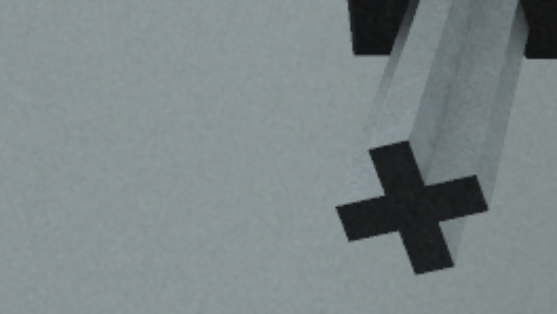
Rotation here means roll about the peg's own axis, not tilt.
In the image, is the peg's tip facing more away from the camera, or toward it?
toward
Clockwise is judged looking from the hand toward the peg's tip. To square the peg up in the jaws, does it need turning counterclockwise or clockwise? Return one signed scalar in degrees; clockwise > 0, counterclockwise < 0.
-12
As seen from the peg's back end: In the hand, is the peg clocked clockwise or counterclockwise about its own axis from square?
clockwise
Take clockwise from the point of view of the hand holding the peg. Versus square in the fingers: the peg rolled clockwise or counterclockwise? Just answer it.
clockwise
